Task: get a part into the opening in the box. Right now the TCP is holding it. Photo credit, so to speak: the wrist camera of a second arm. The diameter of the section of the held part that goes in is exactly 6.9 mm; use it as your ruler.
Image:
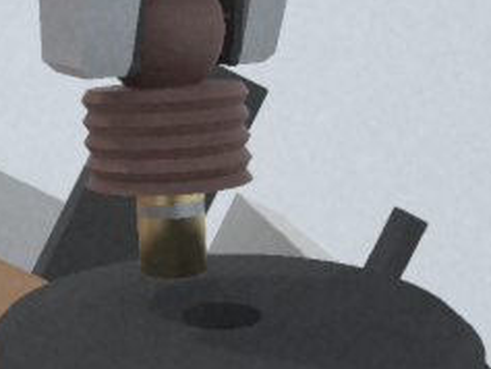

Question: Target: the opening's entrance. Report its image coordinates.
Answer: (220, 315)
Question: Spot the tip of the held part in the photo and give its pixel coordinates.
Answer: (174, 269)
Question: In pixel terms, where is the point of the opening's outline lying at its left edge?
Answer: (179, 316)
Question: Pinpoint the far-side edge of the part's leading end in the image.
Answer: (174, 260)
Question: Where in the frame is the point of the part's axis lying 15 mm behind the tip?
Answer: (165, 125)
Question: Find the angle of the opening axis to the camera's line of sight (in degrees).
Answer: 71
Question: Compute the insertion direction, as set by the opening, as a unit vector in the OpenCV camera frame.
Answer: [0.06, 1.00, 0.03]
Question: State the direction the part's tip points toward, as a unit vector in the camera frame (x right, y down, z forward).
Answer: [0.06, 1.00, 0.03]
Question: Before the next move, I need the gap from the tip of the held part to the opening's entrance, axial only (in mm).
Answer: 3.1
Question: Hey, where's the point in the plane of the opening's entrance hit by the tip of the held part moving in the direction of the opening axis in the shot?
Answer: (175, 298)
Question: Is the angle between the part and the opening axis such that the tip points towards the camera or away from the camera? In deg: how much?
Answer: 0°
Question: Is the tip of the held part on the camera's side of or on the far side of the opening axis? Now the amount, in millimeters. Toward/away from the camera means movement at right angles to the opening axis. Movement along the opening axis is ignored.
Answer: 5.4 mm to the far side
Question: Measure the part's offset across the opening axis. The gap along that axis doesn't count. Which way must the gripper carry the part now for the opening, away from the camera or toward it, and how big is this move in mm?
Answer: Toward the camera, 5.4 mm.
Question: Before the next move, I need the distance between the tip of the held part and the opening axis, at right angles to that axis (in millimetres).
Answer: 6.9
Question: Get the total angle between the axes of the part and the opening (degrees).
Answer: 0
